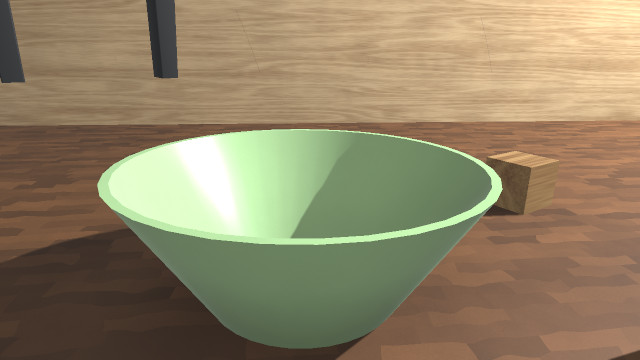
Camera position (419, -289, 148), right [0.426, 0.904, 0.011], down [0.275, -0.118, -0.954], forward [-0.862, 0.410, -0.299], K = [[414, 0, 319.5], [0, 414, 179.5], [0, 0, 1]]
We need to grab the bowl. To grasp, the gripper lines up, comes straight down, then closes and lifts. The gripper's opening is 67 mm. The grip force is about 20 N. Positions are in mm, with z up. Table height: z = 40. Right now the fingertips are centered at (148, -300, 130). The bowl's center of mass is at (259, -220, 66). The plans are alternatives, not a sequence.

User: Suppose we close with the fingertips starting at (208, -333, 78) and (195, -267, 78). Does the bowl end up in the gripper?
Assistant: No

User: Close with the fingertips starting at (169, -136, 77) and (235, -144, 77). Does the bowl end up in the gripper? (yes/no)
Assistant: no

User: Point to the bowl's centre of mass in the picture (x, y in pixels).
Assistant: (303, 235)

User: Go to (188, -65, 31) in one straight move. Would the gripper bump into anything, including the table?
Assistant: Yes

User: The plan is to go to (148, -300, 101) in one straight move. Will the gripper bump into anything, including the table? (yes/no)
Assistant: no

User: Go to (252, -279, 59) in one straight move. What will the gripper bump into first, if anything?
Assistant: The bowl
